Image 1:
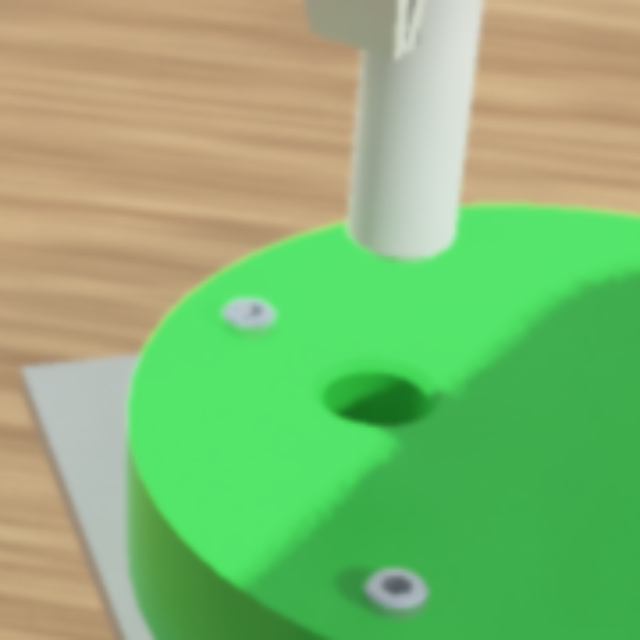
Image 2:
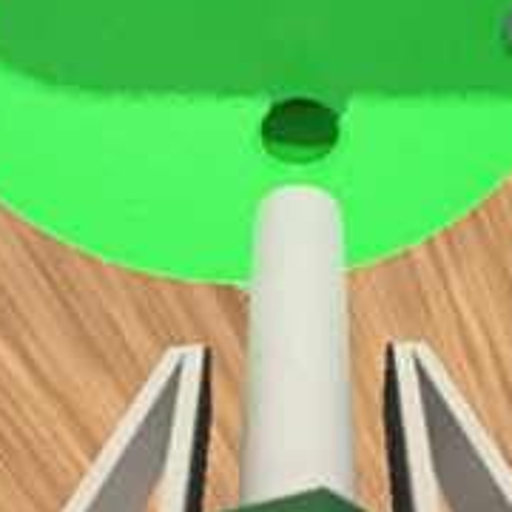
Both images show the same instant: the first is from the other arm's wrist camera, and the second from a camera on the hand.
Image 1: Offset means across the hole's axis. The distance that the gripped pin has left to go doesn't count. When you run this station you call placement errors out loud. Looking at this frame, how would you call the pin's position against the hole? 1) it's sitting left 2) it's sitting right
2
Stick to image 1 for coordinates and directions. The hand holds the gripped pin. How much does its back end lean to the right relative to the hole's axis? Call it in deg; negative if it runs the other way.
0.0
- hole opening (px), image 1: [376, 391]
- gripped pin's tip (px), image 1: [399, 243]
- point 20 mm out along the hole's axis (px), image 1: [395, 196]
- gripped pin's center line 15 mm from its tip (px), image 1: [415, 83]
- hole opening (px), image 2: [299, 137]
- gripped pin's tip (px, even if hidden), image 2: [298, 213]
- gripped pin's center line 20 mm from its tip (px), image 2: [298, 355]
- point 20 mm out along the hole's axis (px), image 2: [299, 246]
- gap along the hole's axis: 0.0155 m
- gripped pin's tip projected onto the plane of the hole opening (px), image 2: [298, 132]
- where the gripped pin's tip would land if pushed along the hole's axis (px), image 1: [383, 393]
